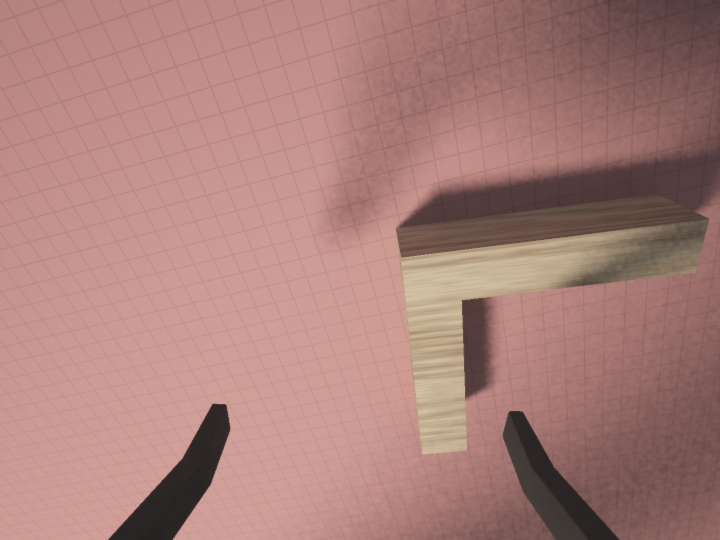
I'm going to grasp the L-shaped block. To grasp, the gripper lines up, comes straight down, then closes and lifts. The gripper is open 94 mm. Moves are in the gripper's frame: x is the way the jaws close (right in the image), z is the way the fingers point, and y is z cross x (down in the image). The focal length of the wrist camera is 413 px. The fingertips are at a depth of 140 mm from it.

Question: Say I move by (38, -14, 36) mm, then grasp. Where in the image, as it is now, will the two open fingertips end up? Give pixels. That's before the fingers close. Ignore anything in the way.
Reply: (346, 325) and (579, 331)

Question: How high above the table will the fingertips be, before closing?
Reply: 34 mm

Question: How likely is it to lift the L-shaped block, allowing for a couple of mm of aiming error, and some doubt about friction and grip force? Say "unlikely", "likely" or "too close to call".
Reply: unlikely
